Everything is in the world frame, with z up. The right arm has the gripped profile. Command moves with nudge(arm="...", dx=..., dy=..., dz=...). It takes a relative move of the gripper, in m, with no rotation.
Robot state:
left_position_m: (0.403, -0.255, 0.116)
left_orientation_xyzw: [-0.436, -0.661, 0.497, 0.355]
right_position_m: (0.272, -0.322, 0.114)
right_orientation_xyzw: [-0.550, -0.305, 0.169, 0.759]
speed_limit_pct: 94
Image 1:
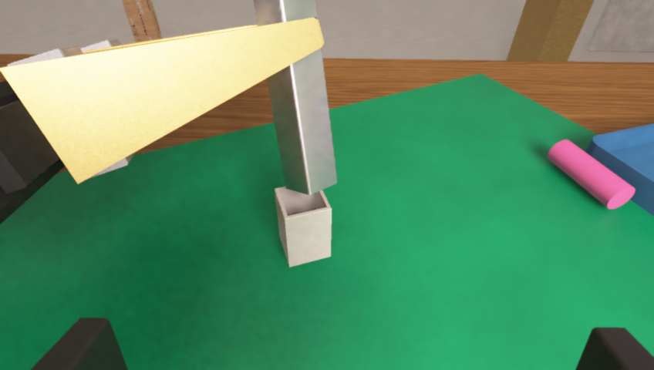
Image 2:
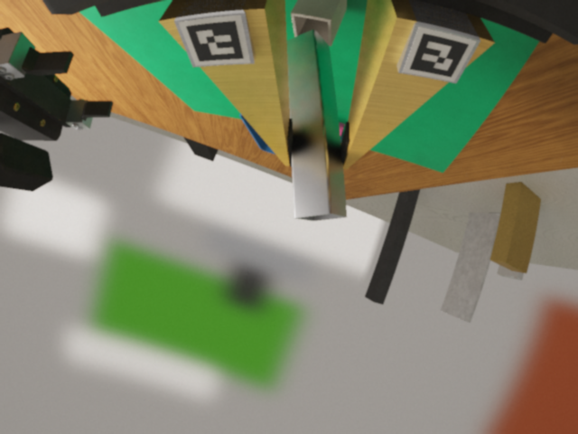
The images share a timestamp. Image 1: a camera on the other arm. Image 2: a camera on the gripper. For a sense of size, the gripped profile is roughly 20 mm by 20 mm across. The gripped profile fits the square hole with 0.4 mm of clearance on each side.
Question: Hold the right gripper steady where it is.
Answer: nudge(arm="right", dx=0.000, dy=0.000, dz=0.000)
